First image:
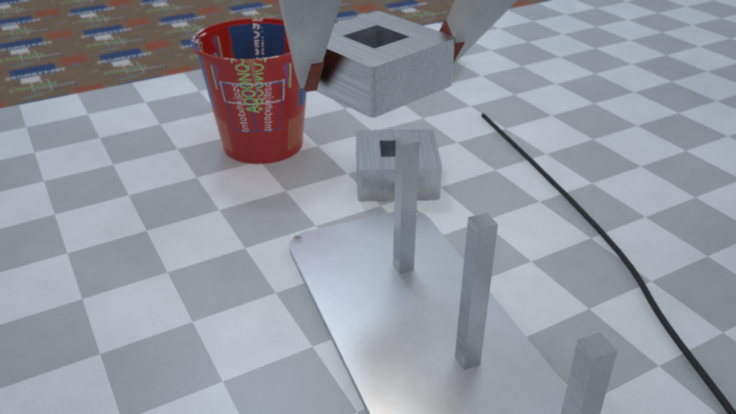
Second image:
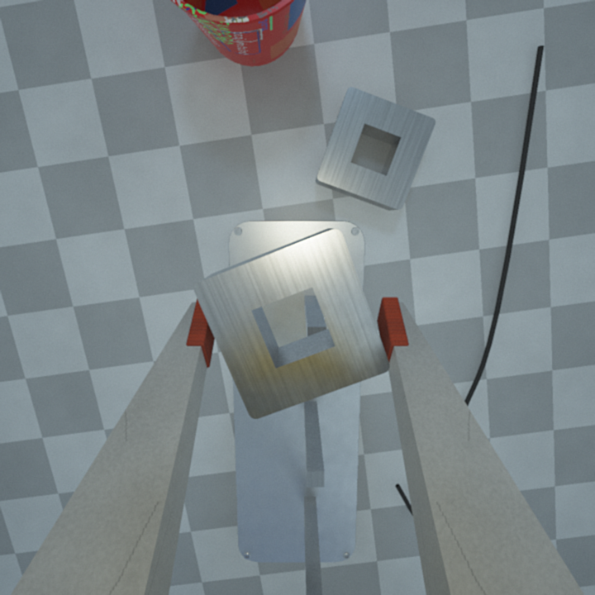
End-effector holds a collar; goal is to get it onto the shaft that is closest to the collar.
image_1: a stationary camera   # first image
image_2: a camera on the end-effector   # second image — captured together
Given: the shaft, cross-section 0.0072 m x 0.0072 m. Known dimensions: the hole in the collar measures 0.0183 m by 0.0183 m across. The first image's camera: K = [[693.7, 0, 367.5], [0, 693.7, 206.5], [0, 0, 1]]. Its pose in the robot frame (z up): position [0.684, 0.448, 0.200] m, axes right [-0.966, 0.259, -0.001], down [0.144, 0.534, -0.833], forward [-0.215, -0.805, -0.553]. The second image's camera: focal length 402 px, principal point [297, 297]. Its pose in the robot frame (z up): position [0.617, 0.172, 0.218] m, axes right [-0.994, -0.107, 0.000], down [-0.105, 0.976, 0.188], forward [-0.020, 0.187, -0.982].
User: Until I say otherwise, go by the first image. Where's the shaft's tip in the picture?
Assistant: [407, 139]

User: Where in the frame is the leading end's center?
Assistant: [375, 84]

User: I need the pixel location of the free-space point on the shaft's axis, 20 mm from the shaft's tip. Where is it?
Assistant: [409, 93]

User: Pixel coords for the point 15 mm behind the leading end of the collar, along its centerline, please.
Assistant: [375, 47]

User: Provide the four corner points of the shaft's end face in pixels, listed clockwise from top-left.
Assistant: [395, 136], [412, 133], [419, 141], [403, 144]

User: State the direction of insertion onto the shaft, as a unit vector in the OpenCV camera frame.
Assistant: [0.00, 0.83, 0.55]

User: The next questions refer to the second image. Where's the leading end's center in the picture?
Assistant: [294, 312]

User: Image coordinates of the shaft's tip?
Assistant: [316, 336]

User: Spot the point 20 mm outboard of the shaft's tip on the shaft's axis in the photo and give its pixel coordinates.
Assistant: [319, 352]

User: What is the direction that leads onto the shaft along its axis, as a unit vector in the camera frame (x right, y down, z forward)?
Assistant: [0.00, -0.19, 0.98]

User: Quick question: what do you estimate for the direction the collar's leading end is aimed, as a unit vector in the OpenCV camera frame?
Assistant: [0.00, -0.19, 0.98]

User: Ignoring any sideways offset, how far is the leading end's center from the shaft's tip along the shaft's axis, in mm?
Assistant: 19 mm

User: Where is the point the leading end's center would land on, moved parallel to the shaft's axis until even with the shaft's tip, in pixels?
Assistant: [294, 301]

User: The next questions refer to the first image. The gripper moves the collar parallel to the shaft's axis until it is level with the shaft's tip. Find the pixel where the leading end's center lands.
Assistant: [375, 128]

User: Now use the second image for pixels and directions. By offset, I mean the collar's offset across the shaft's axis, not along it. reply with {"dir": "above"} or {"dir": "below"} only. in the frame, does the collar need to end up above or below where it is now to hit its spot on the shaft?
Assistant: {"dir": "below"}

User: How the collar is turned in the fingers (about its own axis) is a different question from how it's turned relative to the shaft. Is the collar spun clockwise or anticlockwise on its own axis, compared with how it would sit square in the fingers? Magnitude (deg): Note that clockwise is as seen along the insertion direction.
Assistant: Anticlockwise, 21°

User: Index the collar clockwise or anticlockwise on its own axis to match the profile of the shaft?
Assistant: Clockwise

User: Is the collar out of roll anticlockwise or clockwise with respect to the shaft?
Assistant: Anticlockwise

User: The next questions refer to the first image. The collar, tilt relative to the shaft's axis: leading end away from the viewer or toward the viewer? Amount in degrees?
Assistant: 0°

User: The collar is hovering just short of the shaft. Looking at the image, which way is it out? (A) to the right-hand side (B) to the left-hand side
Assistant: B

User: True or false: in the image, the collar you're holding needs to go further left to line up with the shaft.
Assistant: False
